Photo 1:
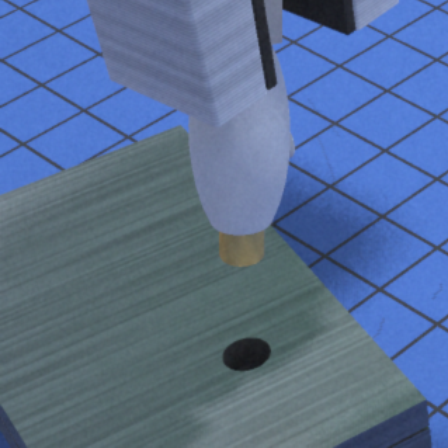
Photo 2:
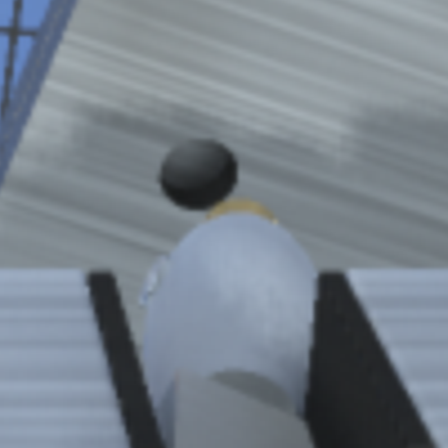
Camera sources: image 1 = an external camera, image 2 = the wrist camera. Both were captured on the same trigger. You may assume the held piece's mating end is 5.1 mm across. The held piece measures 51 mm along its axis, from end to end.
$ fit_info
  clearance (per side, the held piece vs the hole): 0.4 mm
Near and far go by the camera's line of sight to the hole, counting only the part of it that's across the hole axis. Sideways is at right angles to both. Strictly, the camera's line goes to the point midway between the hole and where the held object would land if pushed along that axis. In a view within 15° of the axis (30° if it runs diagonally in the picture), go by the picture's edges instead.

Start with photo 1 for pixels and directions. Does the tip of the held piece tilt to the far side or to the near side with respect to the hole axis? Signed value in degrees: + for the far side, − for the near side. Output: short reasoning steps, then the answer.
Tip at (242, 255)
10 mm back along its center line: (240, 179)
If it were straight, that would be at (229, 187)
The difference has a component of 6.5 px to the far side
At about 5.41 px/mm, that's 6.5 / 5.41 = 1.2 mm
Its rear end leans asin(1.2 / 10) = 7° that way, so its tip points to the near side
So: -7
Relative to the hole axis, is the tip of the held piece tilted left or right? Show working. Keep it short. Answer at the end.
Tip at (242, 255)
10 mm back along its center line: (240, 179)
If it were straight, that would be at (229, 187)
The difference has a component of 12.5 px right
At about 9.23 px/mm, that's 12.5 / 9.23 = 1.4 mm
Its rear end leans asin(1.4 / 10) = 8° that way, so its tip points left
So: Left
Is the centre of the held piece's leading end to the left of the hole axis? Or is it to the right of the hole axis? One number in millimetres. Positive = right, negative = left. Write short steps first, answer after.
Tip at (242, 255), hole at (246, 354)
Gap along the axis ≈ 16.8 mm
Pushed straight in, it lands at (262, 361)
Its miss has a component of 13.8 px right
Scale that way ≈ 8.59 px/mm
Offset = 13.8 / 8.59 = 1.6 mm
So: 1.6
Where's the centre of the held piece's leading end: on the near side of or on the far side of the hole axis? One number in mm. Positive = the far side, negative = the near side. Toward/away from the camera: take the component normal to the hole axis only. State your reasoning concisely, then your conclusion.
Photo 1: tip at (242, 255), hole at (246, 354)
Photo 2: tip at (240, 233), hole at (199, 174)
Let g be the gap along the axis, d the offset away from photo 1's camera, and s the offset to the right in photo 1
s ≈ 1.6 mm
In photo 1 it looks 11.1 mm out along the axis: 0.74 g + 0.68 d = 11.1
In photo 2 it looks 0.9 mm across the axis (right is positive): -0.9 d - 0.44 s = 0.9
Solving: g = 16.6 mm, d = -1.8 mm
So: -1.8
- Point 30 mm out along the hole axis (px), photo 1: (208, 157)
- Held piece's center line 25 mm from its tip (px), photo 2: (235, 409)
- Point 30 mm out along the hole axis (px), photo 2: (276, 354)
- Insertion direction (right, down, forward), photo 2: [0.00, -0.39, 0.92]
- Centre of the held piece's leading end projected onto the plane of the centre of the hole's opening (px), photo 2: (199, 143)
